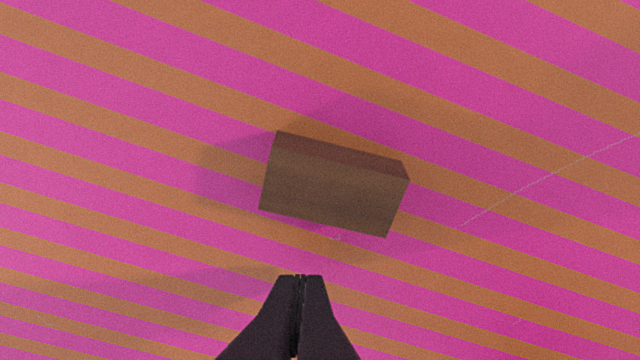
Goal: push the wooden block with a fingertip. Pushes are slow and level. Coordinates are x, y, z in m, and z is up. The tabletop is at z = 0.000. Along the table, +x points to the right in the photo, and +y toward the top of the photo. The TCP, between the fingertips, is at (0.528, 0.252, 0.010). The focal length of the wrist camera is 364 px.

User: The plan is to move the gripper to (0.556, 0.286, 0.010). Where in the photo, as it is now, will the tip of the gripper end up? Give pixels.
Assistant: (380, 211)

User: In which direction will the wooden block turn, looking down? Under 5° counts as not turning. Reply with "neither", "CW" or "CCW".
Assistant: CCW

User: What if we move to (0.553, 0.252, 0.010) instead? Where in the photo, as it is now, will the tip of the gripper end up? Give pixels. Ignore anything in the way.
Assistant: (366, 286)
